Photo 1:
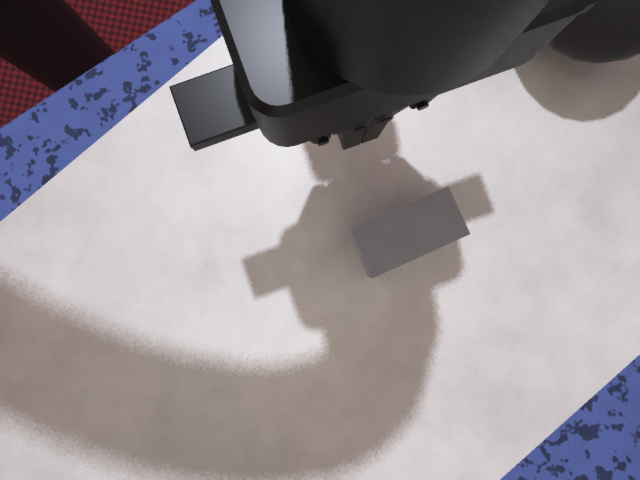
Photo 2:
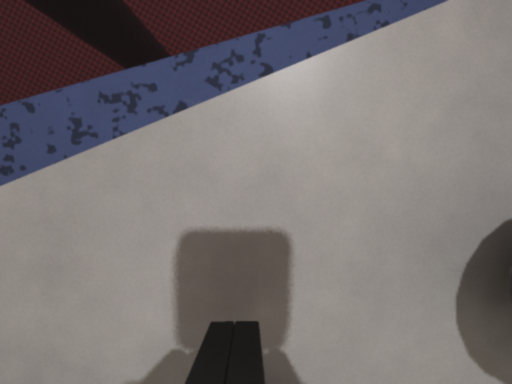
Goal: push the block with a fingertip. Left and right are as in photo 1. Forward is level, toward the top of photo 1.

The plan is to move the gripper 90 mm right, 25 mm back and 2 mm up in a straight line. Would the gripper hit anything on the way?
No
